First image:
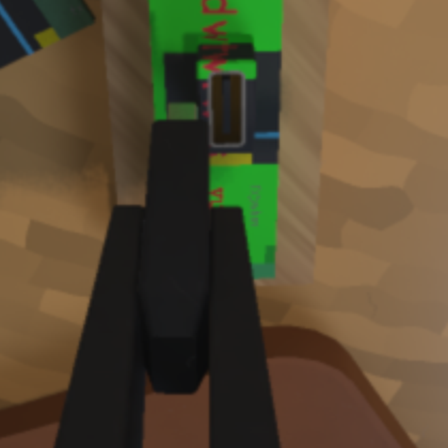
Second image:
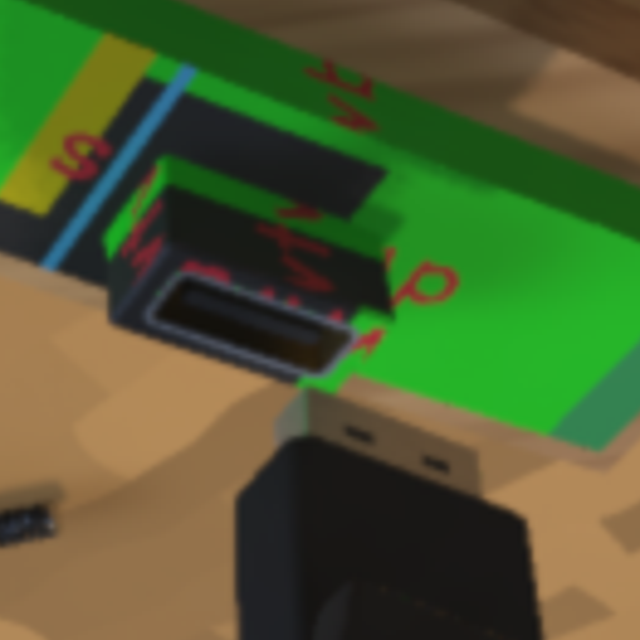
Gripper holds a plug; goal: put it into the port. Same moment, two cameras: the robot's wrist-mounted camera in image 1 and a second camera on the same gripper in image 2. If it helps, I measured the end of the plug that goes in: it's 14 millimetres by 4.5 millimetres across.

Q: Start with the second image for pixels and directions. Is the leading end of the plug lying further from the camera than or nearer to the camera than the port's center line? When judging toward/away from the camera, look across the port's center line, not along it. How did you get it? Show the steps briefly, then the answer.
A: The second image: tip at (376, 434), port at (253, 326)
The first image: tip at (182, 137), port at (226, 109)
Let g be the gap along the axis, d the offset away from the second image's camera, and s the offset to the right in the second image
s ≈ 7.8 mm
In the second image it looks 8.3 mm out along the axis: 0.74 g + 0.67 d - 0.02 s = 8.3
In the first image it looks 4.2 mm out along the axis: 0.55 g - 0.46 d - 0.69 s = 4.2
Solving: g = 14.5 mm, d = -3.4 mm
Answer: Nearer

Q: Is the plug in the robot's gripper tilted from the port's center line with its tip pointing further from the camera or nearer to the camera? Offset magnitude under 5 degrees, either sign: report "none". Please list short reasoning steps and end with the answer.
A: If it were straight, the plug would be seen about 51° from end-on
It's seen about 48° from end-on
Its tail end leans 51 - 48 = 3° nearer to the camera, so its tip points further from the camera
Answer: none

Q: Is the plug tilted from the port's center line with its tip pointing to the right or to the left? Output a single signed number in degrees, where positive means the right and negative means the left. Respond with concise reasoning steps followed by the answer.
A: Tip at (376, 434)
10 mm back along its center line: (385, 547)
If it were straight, that would be at (394, 550)
The difference has a component of 8.2 px to the left
At about 15.39 px/mm, that's 8.2 / 15.39 = 0.5 mm
Its tail end leans asin(0.5 / 10) = 3° that way, so its tip points to the right
Answer: 3

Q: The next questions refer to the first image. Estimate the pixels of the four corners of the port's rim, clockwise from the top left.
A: (211, 73), (242, 73), (242, 144), (212, 144)

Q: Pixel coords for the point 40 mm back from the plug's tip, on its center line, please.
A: (175, 335)

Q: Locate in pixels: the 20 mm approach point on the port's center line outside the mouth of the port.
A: (229, 180)

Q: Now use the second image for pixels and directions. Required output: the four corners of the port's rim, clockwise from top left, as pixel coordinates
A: (182, 273), (356, 333), (320, 375), (148, 318)

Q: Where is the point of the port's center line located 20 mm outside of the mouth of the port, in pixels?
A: (274, 540)

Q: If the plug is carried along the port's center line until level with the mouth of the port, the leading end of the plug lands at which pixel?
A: (354, 283)

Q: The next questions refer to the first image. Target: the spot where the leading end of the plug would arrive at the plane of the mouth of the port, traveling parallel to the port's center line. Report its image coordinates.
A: (184, 89)
